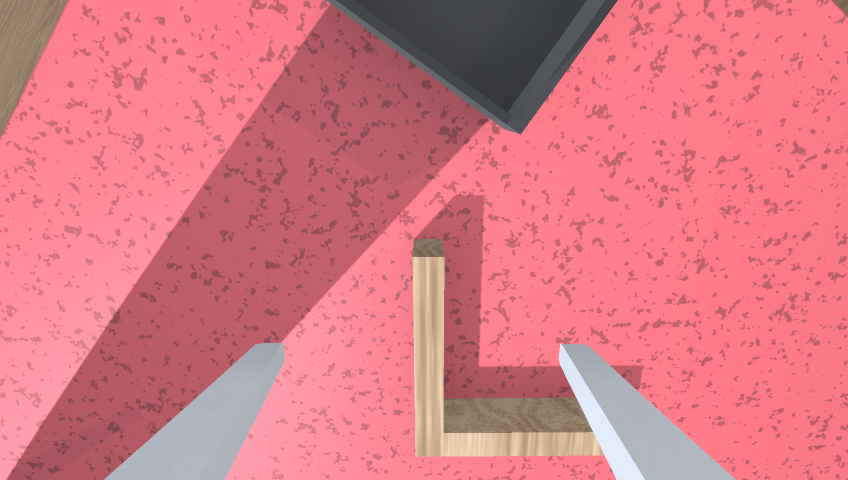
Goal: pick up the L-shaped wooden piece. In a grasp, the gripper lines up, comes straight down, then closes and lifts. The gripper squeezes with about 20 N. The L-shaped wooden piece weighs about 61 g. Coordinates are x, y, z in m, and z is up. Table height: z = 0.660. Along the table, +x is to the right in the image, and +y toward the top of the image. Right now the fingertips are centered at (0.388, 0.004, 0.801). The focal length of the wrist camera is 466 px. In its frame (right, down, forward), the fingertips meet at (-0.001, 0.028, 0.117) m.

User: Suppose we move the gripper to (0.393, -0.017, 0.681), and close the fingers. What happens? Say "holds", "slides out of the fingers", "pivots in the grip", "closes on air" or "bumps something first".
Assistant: holds
